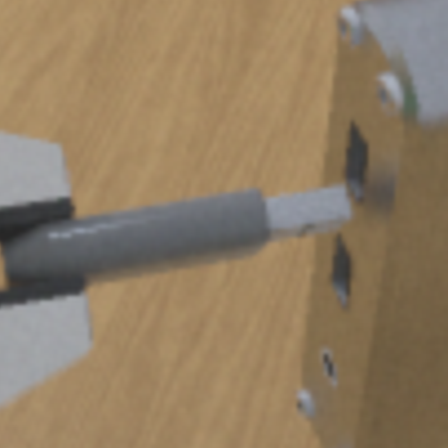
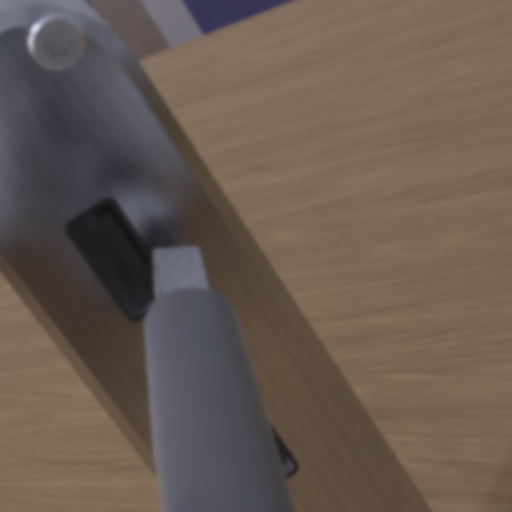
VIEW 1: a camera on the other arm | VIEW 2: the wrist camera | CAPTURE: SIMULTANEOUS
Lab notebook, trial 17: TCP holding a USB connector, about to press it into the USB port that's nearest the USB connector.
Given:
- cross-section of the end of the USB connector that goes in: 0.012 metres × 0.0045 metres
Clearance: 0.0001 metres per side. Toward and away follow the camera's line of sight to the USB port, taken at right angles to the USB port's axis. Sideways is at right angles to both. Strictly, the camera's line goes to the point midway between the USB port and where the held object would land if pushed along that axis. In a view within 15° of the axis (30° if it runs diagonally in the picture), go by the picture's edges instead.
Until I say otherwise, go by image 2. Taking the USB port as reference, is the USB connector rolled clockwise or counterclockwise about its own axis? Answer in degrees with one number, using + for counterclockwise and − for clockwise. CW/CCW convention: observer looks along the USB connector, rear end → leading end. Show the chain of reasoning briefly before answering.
Across its leading end, its midline runs from [155, 302] to [201, 298]
Matched to the USB port, that would run from [158, 311] to [198, 289]
So it's rolled about 28° clockwise
So: -28
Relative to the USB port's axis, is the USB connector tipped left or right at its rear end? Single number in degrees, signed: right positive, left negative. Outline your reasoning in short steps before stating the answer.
Leading end at [178, 300]
20 mm back along its center line: [207, 451]
If it were straight, that would be at [241, 430]
The difference has a component of 40.0 px left
At about 13.33 px/mm, that's 40.0 / 13.33 = 3.0 mm
Its rear end leans asin(3.0 / 20) = 9° that way, so its leading end points right
So: -9
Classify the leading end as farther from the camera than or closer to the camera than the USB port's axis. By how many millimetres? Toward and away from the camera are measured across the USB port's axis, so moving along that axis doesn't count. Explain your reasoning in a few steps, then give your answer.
Image 2: leading end at [178, 300], USB port at [122, 260]
Image 1: leading end at [341, 207], USB port at [356, 163]
Let g be the gap along the axis, d the offset away from image 2's camera, and s the offset to the right in image 2
s ≈ 3.5 mm
In image 2 it looks 5.5 mm out along the axis: 0.46 g + 0.89 d - 0.04 s = 5.5
In image 1 it looks 3.8 mm out along the axis: 0.95 g + 0.29 d - 0.13 s = 3.8
Solving: g = 3.0 mm, d = 4.8 mm
So: 4.8 mm farther
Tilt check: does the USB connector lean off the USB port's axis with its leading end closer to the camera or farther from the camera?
Closer
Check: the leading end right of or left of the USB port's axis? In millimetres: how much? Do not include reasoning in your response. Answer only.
3.5 mm right
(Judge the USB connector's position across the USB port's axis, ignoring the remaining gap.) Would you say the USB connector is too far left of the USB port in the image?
No
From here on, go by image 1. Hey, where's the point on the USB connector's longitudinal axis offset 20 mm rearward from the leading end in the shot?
[200, 232]
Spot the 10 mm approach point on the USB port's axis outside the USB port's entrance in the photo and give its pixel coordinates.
[290, 183]
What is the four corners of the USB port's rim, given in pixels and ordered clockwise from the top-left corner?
[352, 122], [367, 148], [359, 203], [345, 178]
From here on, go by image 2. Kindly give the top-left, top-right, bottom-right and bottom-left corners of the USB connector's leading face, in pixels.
[151, 247], [198, 244], [204, 351], [159, 354]
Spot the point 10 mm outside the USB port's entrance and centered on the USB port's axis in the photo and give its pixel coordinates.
[141, 310]
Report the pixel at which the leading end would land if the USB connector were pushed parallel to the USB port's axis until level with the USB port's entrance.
[171, 285]
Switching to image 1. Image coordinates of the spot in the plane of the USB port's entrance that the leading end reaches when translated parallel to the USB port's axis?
[361, 201]
